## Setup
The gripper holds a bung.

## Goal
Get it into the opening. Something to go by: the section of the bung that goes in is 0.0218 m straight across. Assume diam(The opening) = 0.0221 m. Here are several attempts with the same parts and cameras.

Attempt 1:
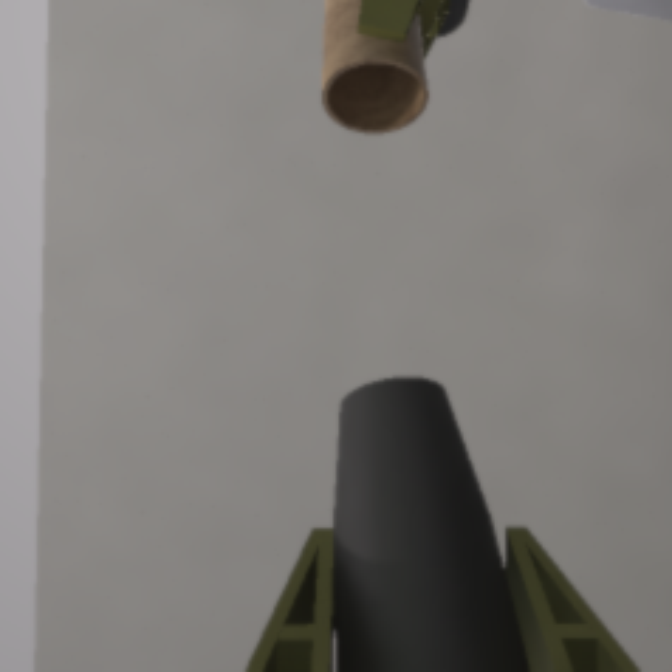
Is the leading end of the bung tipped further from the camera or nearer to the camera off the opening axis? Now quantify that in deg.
1° nearer
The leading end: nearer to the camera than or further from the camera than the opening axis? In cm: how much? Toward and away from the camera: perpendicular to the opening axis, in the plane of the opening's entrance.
0.3 cm nearer
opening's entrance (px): (375, 98)
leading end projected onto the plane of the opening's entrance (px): (376, 89)
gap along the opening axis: 6.6 cm

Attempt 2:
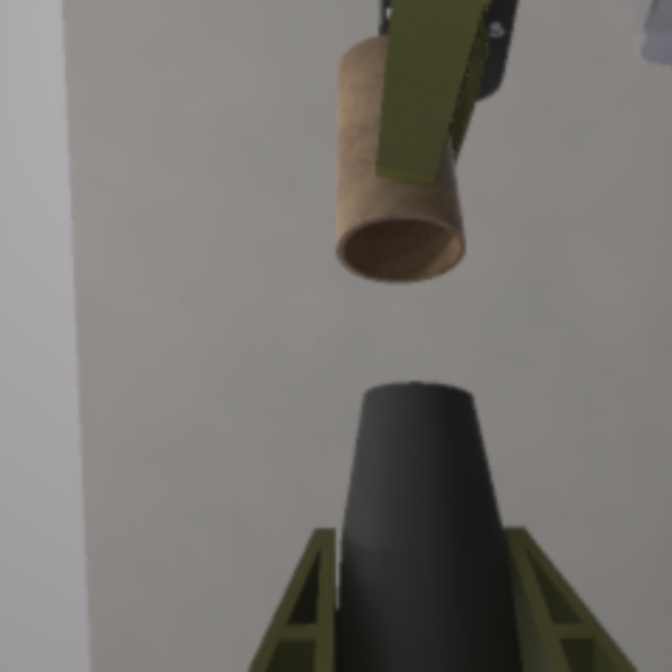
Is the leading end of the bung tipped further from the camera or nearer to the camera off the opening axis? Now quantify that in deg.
6° nearer
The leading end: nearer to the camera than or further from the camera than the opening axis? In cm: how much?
0.9 cm nearer
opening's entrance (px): (401, 251)
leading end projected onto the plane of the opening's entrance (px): (404, 225)
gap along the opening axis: 2.9 cm

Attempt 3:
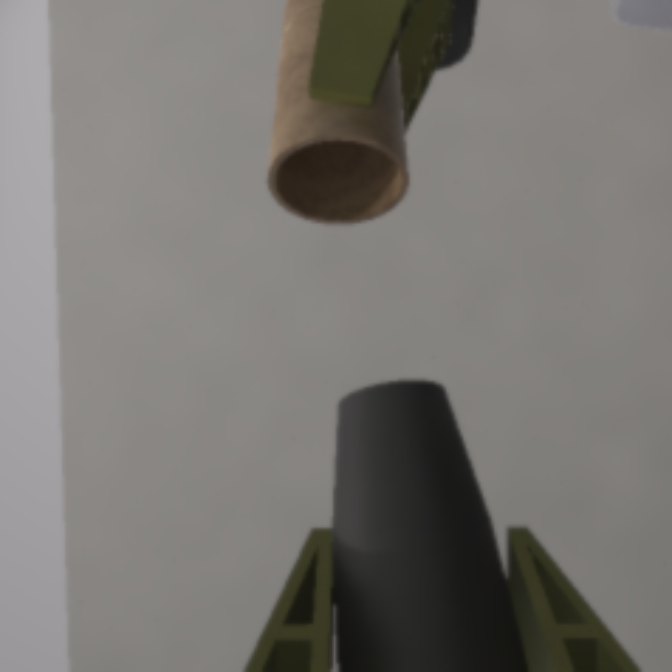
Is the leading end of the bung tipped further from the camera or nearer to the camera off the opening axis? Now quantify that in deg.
7° nearer
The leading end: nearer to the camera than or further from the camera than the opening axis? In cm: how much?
1.3 cm further
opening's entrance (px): (338, 182)
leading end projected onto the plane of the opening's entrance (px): (382, 226)
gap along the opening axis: 3.0 cm

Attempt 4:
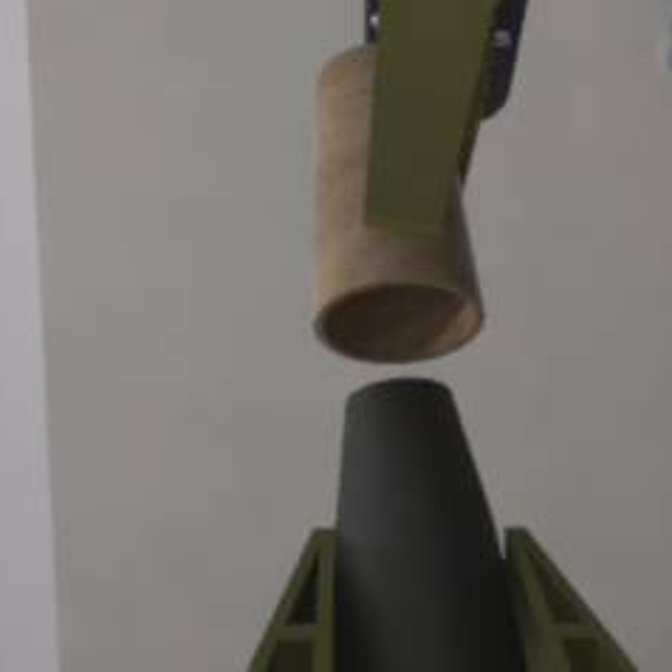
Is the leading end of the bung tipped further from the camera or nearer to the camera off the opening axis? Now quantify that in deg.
1° nearer
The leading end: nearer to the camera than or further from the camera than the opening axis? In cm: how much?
1.6 cm further
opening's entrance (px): (399, 325)
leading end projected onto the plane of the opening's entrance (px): (396, 374)
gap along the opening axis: 0.4 cm

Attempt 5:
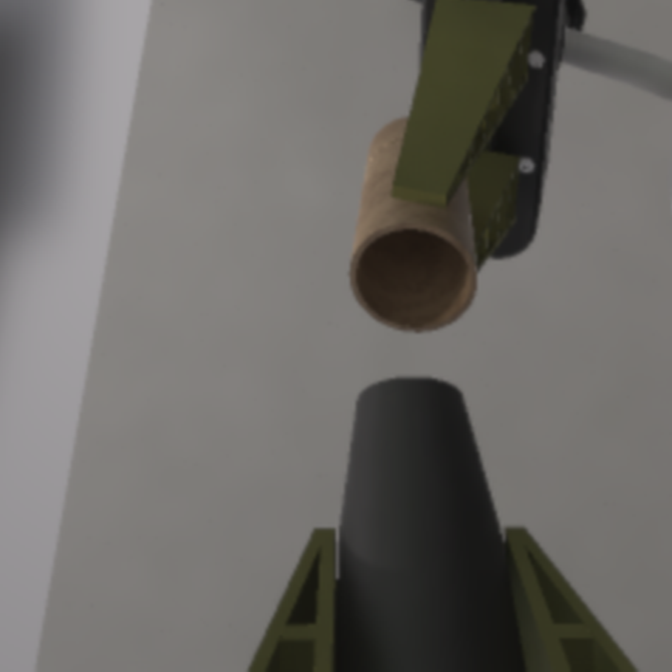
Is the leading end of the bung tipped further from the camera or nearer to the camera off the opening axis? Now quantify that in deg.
22° nearer
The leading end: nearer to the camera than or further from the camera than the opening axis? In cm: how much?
0.0 cm
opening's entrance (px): (412, 279)
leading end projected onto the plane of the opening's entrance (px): (413, 278)
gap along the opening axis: 2.9 cm

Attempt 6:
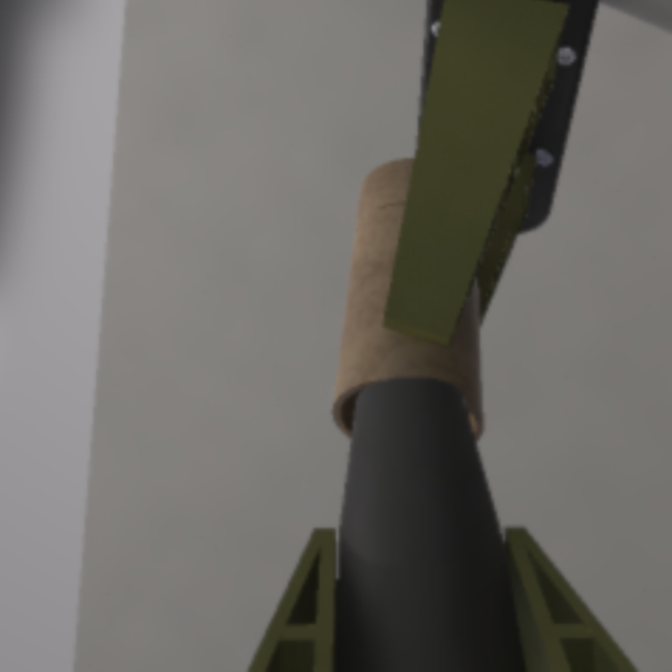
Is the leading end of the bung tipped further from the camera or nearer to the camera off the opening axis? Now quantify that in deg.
5° nearer
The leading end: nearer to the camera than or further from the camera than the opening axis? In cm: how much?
0.9 cm nearer
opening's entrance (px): (407, 421)
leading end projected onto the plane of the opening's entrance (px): (410, 390)
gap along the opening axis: 0.2 cm
